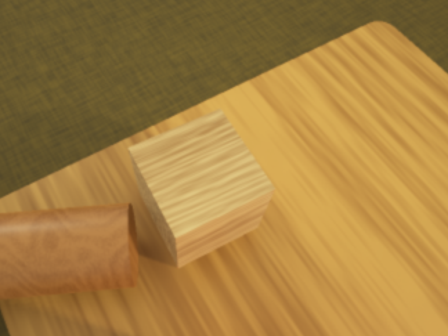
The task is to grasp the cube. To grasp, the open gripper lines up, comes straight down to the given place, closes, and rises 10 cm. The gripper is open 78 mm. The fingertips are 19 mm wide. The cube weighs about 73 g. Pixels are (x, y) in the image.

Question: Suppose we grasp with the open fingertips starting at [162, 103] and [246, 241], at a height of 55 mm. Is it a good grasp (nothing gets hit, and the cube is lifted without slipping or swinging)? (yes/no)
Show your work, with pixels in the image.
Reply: Way in: clear.
Between the pads: nothing. They close 5 mm short of it.
Answer: no
